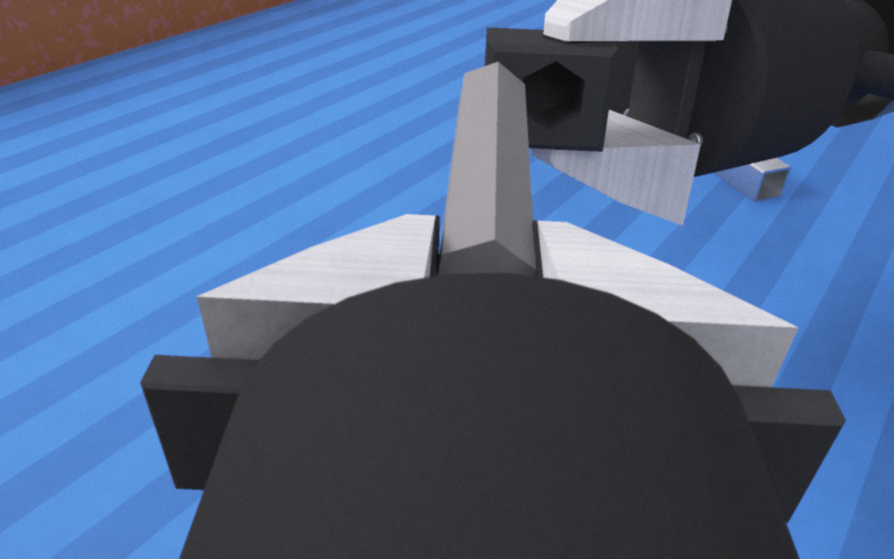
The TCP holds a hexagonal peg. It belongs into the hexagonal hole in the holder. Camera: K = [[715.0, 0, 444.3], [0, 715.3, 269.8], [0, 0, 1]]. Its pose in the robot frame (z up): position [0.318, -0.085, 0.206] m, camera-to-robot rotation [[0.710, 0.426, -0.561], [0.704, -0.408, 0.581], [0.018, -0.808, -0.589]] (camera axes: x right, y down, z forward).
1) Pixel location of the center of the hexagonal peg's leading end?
(491, 95)

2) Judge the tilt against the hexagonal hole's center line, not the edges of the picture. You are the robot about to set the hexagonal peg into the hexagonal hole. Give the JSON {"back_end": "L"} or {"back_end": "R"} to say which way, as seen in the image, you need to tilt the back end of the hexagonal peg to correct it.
{"back_end": "R"}

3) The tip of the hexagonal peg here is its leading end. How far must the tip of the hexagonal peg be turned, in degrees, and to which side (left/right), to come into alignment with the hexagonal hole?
3 degrees, left

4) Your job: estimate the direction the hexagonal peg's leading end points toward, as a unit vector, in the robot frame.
[-0.65, 0.76, -0.01]

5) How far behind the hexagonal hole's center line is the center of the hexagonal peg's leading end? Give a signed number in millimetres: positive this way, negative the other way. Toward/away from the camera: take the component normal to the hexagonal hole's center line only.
-5.7

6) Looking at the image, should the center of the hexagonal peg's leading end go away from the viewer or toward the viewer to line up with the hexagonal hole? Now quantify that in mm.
5.7 mm away

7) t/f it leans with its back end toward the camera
false

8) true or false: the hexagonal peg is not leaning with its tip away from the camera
true

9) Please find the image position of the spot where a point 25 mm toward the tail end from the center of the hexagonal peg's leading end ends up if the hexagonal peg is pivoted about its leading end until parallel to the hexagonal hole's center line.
(493, 123)

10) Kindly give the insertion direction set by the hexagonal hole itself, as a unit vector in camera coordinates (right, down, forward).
[0.04, -0.48, 0.88]

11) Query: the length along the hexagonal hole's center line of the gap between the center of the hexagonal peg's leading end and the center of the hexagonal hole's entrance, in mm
5.2

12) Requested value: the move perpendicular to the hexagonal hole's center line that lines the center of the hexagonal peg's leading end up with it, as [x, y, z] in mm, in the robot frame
[12.6, 11.3, -1.2]

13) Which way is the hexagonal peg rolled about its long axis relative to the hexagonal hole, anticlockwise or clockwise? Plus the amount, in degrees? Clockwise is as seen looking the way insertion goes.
7 deg clockwise

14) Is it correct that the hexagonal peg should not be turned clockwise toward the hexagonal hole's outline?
Yes

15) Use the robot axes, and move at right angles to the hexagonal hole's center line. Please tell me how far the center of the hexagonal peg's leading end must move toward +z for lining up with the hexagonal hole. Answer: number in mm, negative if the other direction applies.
-1.2

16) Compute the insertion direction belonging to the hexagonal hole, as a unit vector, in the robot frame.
[-0.67, 0.73, -0.13]

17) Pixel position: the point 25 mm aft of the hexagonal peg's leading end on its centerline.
(489, 135)

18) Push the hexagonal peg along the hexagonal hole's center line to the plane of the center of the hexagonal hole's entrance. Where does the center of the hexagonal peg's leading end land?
(490, 90)

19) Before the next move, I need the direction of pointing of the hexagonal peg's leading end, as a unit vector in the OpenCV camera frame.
[0.07, -0.58, 0.81]
